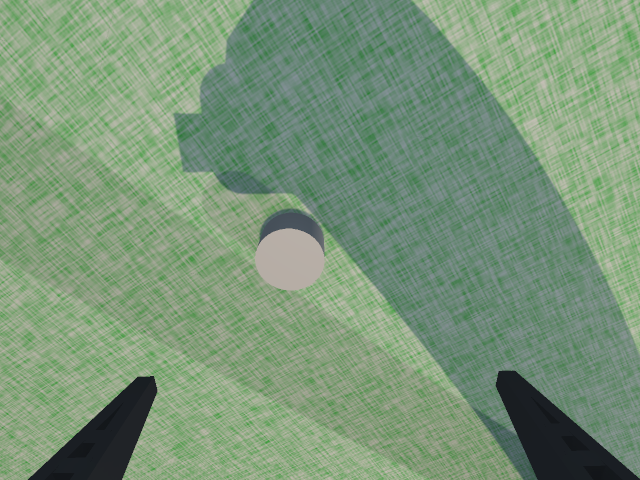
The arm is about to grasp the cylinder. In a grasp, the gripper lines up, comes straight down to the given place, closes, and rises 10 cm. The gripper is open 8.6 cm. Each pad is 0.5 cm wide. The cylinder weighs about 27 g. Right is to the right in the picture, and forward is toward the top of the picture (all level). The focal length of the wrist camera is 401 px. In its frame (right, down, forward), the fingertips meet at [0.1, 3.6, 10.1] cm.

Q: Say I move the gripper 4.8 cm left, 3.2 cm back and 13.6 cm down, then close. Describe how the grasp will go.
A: A finger hits the cylinder on the way in.
